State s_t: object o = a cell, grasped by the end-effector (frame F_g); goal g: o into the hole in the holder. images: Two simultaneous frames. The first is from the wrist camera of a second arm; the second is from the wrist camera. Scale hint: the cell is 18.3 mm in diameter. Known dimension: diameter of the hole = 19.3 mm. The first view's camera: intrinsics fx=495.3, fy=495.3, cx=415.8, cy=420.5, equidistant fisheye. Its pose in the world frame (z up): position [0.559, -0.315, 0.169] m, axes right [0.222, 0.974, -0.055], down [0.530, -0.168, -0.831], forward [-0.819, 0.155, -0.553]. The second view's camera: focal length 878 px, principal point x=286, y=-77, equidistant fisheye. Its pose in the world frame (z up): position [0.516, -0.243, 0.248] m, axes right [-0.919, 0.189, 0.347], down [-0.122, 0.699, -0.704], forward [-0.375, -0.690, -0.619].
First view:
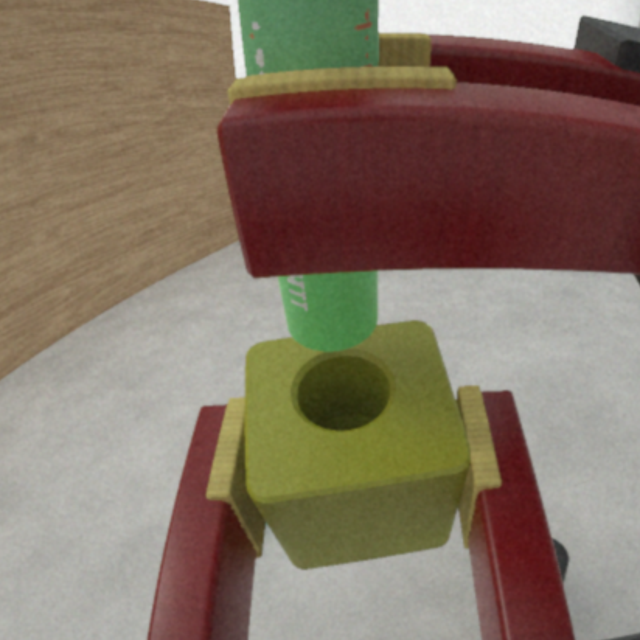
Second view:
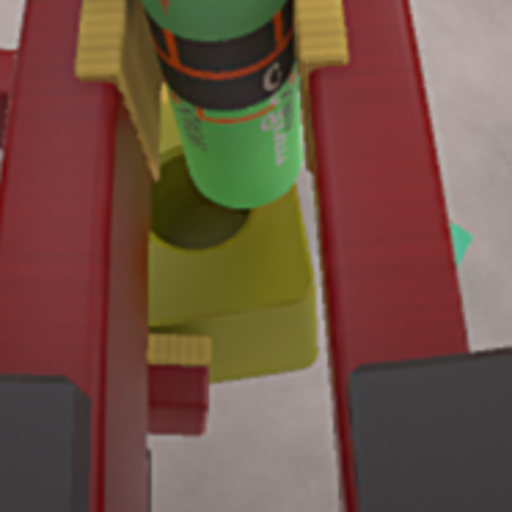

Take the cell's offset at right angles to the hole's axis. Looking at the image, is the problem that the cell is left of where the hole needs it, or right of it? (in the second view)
It's right of it.
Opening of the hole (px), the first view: x=342, y=387
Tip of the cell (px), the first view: x=332, y=318
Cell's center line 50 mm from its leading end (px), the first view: x=311, y=68
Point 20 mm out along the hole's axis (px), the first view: x=333, y=317
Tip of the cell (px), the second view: x=245, y=158
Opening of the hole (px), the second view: x=195, y=196
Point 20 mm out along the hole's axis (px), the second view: x=178, y=138
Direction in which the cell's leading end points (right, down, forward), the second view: [0.04, 0.69, 0.73]
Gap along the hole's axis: 10.4 mm
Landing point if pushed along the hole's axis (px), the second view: x=250, y=187
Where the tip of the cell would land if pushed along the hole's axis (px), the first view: x=337, y=353
